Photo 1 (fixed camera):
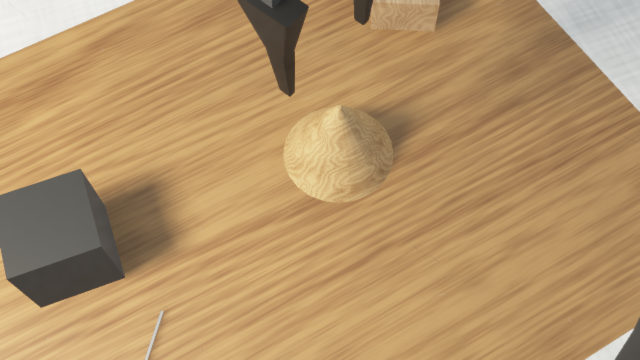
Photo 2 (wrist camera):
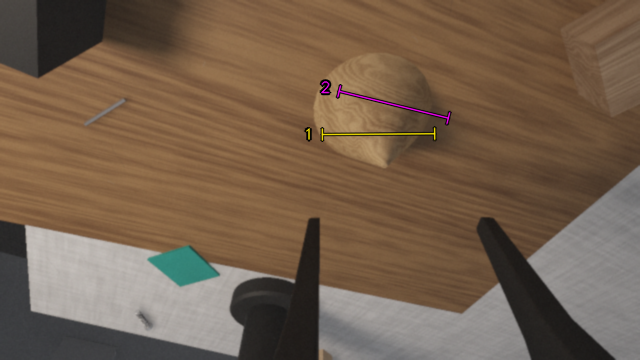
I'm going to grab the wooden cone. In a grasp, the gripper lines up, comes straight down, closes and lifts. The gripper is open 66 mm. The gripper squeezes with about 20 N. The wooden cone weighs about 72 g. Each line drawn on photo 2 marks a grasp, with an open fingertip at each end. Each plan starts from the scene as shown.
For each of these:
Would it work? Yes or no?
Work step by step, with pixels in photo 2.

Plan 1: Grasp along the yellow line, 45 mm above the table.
Open fingertips: (322, 134) and (434, 133)
Way in: clear.
The fingers overlap it by 13 mm from their tips.
They meet a corner or a slope.
That's too steep for friction to hold.
Answer: No

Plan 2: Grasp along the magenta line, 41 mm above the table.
Open fingertips: (339, 91) and (448, 118)
Way in: clear.
Between the pads: nothing. They close 7 mm to the side of it.
Answer: No
